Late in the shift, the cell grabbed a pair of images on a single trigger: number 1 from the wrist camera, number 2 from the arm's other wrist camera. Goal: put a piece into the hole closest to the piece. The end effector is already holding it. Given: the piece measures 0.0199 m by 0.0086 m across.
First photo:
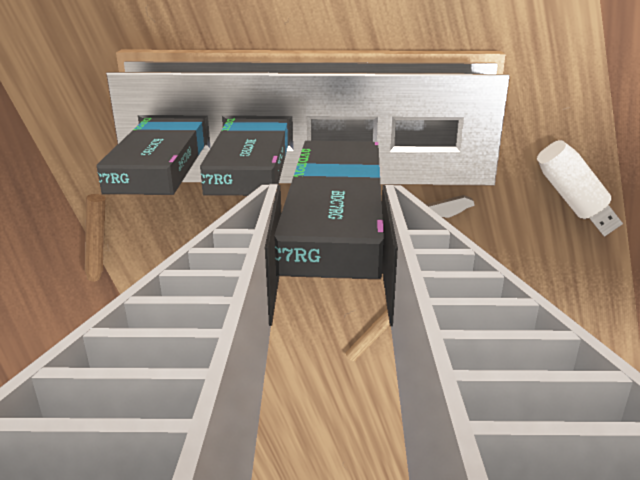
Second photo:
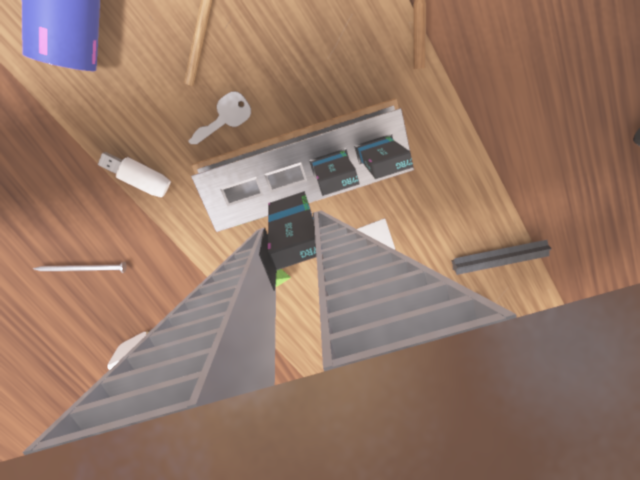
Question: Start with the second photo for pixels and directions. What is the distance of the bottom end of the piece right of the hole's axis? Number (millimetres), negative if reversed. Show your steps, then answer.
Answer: Tip at (289, 203), hole at (285, 177)
Gap along the axis ≈ 35.0 mm
Pushed straight in, it lands at (288, 185)
Its miss has a component of 2.9 px right
Scale that way ≈ 1.67 px/mm
Offset = 2.9 / 1.67 = 1.7 mm
Answer: +1.7

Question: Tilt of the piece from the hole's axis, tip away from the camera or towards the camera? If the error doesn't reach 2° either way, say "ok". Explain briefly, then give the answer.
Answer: If it were straight, the piece would be seen about 18° from end-on
It's seen about 19° from end-on
Its rear end leans 19 - 18 = 1° away from the camera, so its tip points towards the camera
Answer: ok

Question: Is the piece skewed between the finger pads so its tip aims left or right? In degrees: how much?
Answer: 3° left

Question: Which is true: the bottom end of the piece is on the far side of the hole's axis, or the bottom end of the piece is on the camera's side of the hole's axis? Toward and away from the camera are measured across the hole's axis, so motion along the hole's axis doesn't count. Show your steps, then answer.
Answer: The second photo: tip at (289, 203), hole at (285, 177)
The first photo: tip at (341, 155), hole at (342, 134)
Let g be the gap along the axis, d the offset away from the second photo's camera, and s the offset to the right in the second photo
s ≈ 1.7 mm
In the second photo it looks 13.4 mm out along the axis: 0.25 g + 0.97 d - 0.01 s = 13.4
In the first photo it looks 5.8 mm out along the axis: 0.3 g - 0.9 d - 0.31 s = 5.8
Solving: g = 35.3 mm, d = 4.7 mm
Answer: Far side

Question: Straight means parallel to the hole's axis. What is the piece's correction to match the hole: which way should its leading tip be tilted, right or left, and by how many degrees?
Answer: Right, 2 degrees

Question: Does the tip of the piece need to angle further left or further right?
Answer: Further right
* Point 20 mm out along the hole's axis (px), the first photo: (341, 154)
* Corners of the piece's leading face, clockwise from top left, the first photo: (307, 142), (375, 143), (374, 168), (308, 166)
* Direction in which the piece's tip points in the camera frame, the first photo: [0.06, -0.43, 0.90]
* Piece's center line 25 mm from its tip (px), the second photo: (291, 221)
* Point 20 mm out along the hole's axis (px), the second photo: (285, 187)
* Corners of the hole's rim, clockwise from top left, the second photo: (266, 175), (299, 165), (304, 179), (272, 190)
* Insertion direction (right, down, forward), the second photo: [-0.08, -0.40, 0.91]
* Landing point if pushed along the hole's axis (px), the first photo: (341, 119)

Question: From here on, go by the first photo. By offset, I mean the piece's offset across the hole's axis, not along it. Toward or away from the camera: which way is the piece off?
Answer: Toward the camera

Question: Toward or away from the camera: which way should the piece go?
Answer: Away from the camera

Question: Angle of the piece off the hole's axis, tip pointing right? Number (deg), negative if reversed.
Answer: +2
